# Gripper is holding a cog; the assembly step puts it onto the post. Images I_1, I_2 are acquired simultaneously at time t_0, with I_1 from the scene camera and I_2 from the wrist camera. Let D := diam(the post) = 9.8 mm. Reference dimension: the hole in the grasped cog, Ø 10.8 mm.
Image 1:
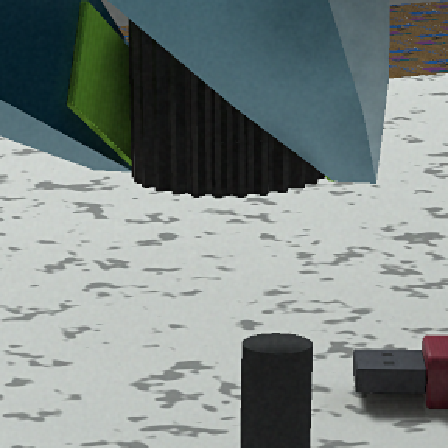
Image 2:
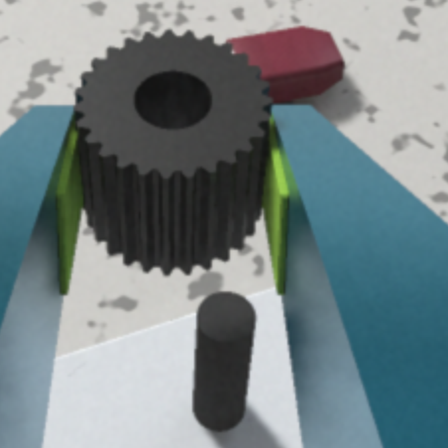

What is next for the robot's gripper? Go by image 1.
Move the cog 7.1 mm right and 8.4 mm toward the camera. Then push it straight on.
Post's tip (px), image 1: [277, 343]
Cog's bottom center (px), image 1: [228, 173]
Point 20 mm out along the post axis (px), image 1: [280, 201]
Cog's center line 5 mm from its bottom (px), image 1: [228, 138]
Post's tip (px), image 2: [226, 316]
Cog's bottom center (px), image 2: [172, 201]
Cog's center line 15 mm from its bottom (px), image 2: [172, 137]
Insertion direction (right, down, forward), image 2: [-0.01, 0.66, 0.75]
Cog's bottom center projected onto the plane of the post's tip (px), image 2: [171, 283]
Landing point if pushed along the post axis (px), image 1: [226, 325]
